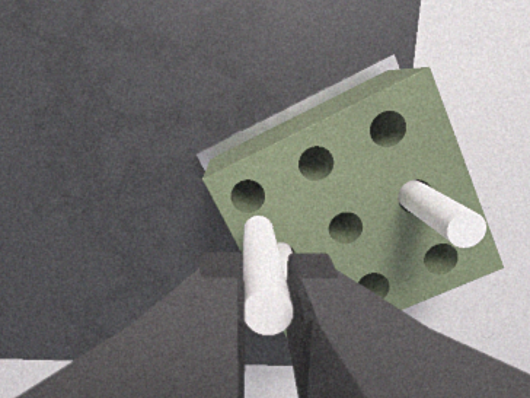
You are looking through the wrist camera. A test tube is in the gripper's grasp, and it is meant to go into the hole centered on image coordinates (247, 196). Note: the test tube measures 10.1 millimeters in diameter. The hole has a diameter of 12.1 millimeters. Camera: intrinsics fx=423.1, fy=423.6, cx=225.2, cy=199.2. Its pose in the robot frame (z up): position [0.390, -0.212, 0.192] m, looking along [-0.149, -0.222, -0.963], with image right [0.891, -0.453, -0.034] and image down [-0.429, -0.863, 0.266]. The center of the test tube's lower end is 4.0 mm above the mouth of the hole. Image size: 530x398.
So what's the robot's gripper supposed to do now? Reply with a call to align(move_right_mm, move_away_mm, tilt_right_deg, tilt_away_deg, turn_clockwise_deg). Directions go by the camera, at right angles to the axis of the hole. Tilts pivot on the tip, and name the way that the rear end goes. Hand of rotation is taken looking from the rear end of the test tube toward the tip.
align(-2.5, -11.2, 0, 4, 0)
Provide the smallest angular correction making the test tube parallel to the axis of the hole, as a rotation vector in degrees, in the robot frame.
[4, -1, 0]
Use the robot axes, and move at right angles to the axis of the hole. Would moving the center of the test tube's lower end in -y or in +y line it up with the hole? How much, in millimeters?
11.3 mm +y
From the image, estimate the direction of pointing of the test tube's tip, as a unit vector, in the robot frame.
[-0.02, -0.06, -1.00]
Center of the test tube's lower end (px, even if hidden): [258, 229]
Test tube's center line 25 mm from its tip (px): [261, 252]
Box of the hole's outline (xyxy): [230, 179, 265, 212]
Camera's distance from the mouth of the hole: 14.9 cm
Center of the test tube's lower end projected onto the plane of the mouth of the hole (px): [257, 225]
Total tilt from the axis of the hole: 3.8°
